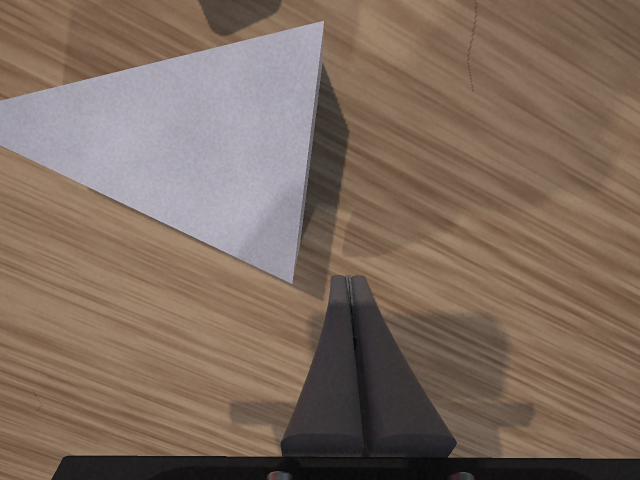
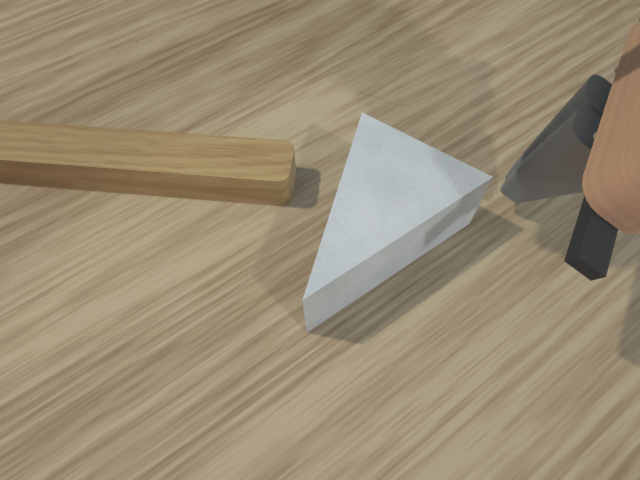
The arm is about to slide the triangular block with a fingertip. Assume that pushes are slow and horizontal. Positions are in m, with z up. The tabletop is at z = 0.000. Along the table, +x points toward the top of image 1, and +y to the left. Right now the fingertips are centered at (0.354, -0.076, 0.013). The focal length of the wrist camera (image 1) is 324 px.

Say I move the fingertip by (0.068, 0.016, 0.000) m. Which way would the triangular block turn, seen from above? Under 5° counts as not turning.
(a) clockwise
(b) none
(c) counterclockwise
c

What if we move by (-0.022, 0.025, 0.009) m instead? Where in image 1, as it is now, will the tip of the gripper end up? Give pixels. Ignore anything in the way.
(273, 353)

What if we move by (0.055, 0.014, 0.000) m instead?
(304, 116)

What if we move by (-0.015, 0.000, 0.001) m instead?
(346, 325)

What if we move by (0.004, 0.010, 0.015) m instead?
(319, 295)
